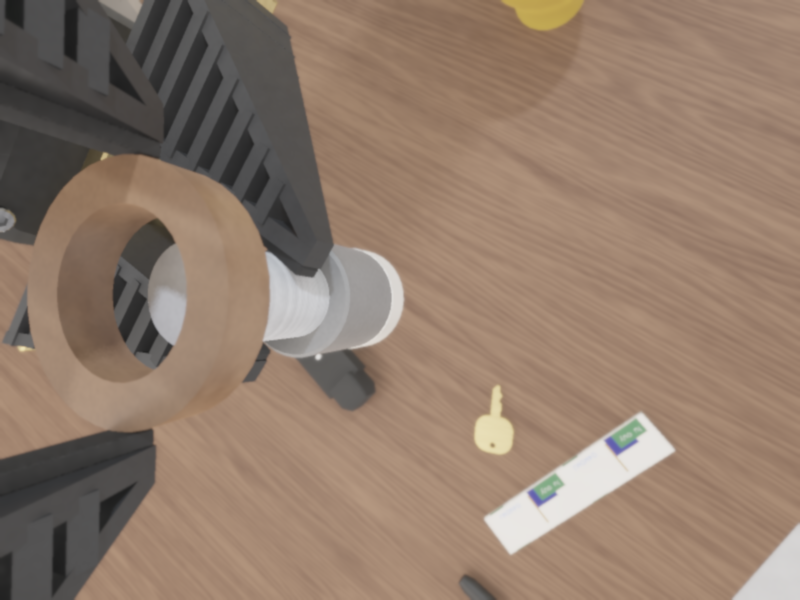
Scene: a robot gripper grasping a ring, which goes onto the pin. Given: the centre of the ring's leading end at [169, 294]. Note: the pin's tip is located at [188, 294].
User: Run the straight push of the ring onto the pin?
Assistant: Yes. It's lined up and straight, so push it straight on.

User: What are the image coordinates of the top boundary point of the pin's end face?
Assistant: [189, 240]

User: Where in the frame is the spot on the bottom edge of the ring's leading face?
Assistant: [166, 416]

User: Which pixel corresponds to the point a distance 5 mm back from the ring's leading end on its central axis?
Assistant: [134, 293]

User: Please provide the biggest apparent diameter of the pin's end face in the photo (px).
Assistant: 109 px

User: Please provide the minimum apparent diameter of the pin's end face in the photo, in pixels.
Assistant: 84 px

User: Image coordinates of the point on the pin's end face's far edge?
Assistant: [147, 293]

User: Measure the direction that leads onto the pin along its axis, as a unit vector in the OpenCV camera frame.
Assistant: [0.35, 0.01, 0.94]

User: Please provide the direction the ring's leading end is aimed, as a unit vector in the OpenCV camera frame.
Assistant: [0.35, 0.01, 0.94]

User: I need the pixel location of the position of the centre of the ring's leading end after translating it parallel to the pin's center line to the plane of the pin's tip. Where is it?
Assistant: [187, 294]

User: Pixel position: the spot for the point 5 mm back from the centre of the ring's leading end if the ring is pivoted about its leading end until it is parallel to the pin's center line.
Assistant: [134, 293]
